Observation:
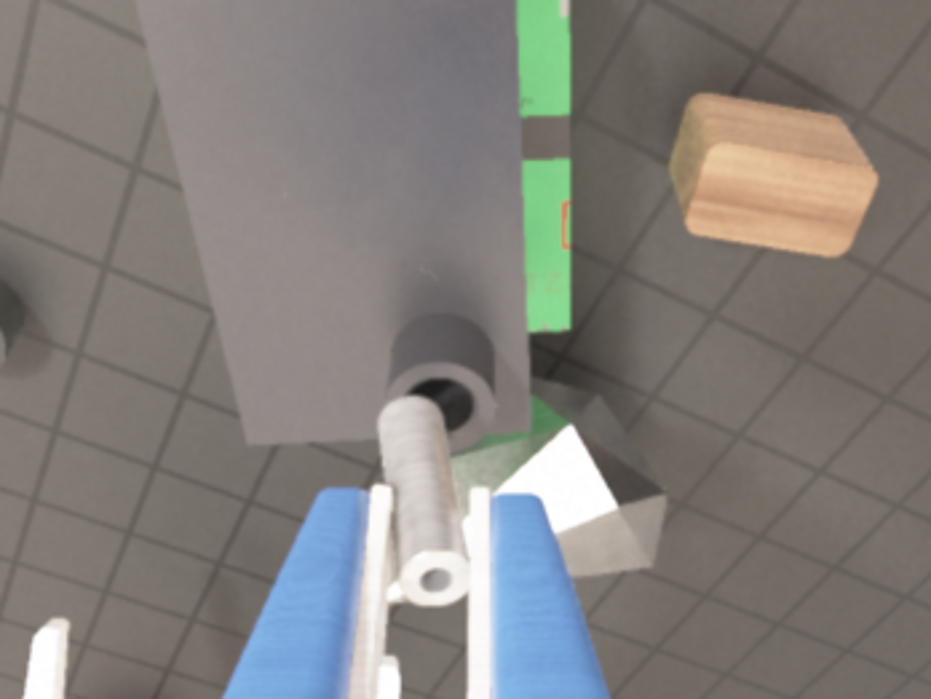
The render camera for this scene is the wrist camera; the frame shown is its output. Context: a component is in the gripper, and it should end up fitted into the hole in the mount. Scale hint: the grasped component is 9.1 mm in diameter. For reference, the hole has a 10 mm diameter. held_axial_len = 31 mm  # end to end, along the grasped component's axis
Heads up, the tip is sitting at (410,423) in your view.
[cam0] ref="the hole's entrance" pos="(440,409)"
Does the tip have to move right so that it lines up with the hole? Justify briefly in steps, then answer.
Tip at (410,423), hole at (440,409)
Gap along the axis ≈ 9.4 mm
Pushed straight in, it lands at (413,385)
Its miss has a component of 27.8 px left
Scale that way ≈ 6.78 px/mm
Offset = 27.8 / 6.78 = 4.1 mm
Answer: yes
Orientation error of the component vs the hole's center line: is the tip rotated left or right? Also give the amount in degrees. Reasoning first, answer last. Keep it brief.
Tip at (410,423)
30 mm back along its center line: (434,573)
If it were straight, that would be at (397,573)
The difference has a component of 36.8 px right
At about 8.42 px/mm, that's 36.8 / 8.42 = 4.4 mm
Its tail end leans asin(4.4 / 30) = 8° that way, so its tip points left
Answer: left, 8 degrees
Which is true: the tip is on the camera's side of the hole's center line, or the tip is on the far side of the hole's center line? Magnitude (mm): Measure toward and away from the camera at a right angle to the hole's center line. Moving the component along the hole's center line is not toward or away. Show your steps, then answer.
Tip at (410,423), hole at (440,409)
Gap along the axis ≈ 9.4 mm
Pushed straight in, it lands at (413,385)
Its miss has a component of 22.2 px towards the camera
Scale that way ≈ 5.58 px/mm
Offset = 22.2 / 5.58 = 4.0 mm
Answer: camera's side, 4.0 mm
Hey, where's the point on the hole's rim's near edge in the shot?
(442,381)
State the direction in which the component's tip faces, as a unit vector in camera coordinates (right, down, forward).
[-0.14, -0.66, 0.74]
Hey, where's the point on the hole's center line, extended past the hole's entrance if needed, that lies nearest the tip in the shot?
(438,447)
